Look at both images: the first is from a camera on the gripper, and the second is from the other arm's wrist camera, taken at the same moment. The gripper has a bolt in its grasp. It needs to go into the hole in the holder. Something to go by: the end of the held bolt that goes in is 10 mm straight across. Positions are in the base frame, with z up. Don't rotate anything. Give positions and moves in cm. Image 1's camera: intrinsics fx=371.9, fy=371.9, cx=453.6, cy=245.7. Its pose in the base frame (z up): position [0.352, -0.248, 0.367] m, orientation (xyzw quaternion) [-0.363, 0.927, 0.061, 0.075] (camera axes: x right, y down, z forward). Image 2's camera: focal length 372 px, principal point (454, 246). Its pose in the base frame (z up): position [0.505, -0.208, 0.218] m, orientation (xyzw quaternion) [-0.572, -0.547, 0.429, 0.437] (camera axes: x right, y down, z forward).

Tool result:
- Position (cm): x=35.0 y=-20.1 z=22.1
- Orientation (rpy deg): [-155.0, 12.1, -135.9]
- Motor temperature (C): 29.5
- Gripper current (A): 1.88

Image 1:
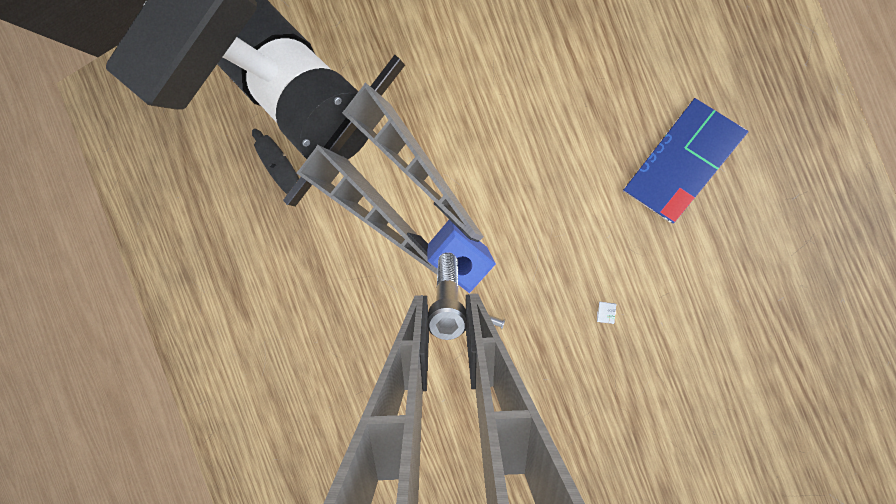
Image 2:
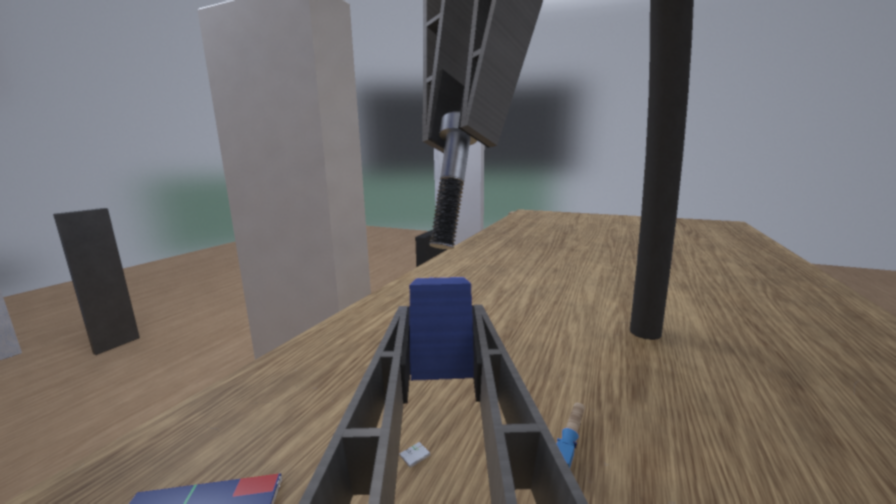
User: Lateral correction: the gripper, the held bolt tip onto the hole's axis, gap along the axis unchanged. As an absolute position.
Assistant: x=34.0 y=-20.1 z=21.7
